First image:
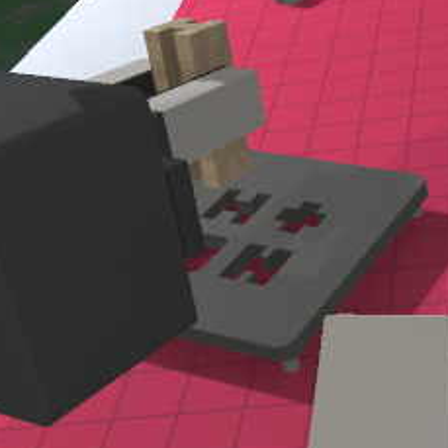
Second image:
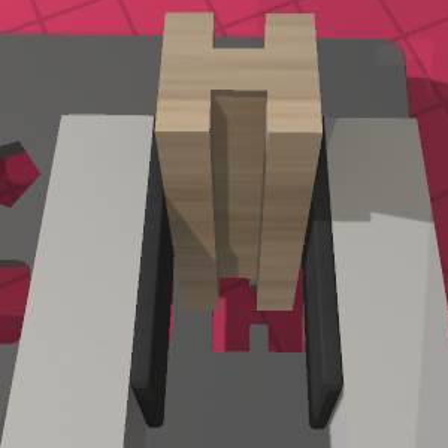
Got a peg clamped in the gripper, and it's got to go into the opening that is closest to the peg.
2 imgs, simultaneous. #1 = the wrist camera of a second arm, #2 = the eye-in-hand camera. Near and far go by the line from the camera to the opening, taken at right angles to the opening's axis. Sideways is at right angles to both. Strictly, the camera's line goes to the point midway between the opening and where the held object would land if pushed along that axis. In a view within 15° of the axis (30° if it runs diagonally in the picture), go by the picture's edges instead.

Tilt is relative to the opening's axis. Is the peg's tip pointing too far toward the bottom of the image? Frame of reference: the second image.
Yes

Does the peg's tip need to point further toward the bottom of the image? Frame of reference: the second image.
No

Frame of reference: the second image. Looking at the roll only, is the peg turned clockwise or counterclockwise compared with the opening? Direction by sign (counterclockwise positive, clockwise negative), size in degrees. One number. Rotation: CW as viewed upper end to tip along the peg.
0

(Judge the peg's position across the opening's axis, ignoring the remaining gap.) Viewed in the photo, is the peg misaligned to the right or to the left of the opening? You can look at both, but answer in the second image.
Left

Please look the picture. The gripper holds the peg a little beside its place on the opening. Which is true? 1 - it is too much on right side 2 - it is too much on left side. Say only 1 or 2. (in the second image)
2
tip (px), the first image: (214, 175)
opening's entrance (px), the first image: (256, 264)
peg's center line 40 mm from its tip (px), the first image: (188, 42)
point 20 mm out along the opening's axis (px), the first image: (238, 213)
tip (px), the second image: (238, 261)
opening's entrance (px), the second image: (259, 304)
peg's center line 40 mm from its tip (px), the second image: (239, 97)
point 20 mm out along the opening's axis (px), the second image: (263, 282)
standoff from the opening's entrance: 33.2 mm
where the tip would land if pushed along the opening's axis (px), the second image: (236, 302)
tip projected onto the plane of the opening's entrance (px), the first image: (245, 261)

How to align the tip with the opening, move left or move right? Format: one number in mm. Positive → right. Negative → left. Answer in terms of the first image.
3.0

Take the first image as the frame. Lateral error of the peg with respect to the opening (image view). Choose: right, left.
Left
